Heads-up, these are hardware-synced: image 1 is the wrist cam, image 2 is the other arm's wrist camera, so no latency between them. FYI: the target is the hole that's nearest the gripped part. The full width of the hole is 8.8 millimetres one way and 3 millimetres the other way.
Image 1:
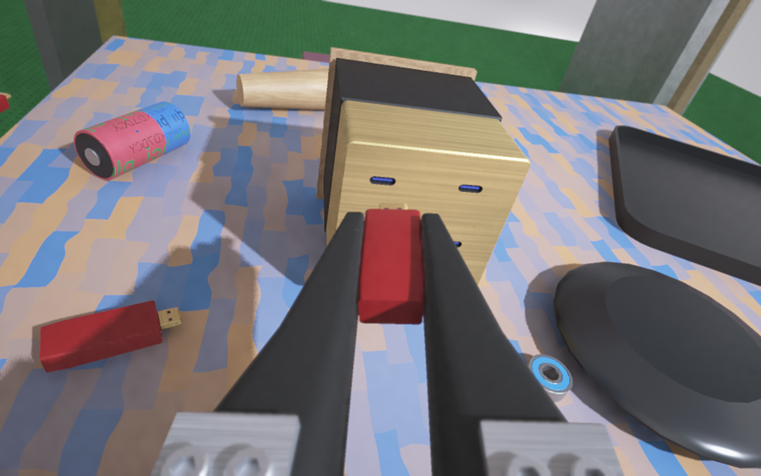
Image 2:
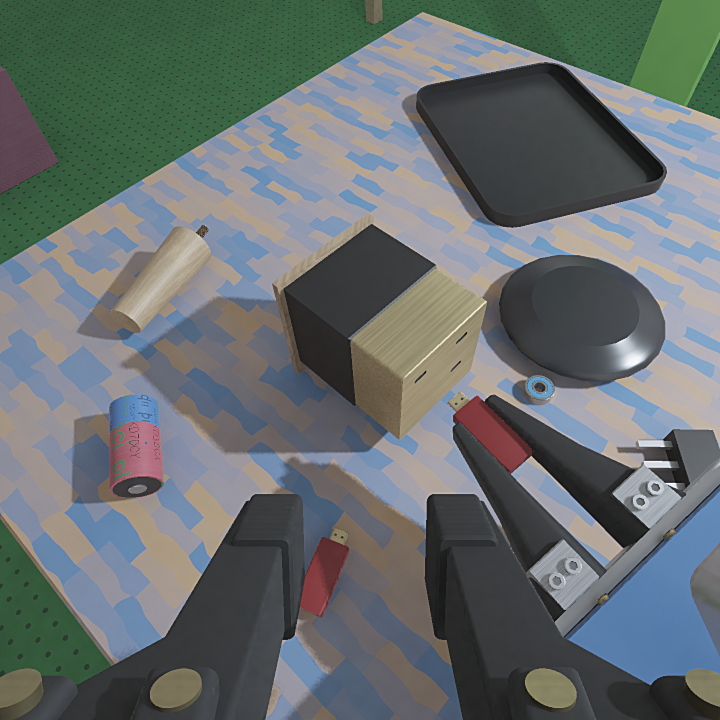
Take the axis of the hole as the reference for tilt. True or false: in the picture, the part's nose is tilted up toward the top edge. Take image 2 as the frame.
True

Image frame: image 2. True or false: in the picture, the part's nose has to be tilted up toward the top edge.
False

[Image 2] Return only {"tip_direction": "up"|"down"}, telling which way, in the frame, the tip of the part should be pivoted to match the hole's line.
{"tip_direction": "down"}

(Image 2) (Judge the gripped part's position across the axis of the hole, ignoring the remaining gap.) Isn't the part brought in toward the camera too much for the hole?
Yes

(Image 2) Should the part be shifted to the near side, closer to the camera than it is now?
No

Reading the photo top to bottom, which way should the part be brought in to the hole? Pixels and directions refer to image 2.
Toward the bottom

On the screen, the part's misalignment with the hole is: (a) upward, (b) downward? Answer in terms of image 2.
(a) upward

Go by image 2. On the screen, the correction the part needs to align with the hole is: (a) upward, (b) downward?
(b) downward

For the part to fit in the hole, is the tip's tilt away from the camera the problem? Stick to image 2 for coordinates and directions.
Yes
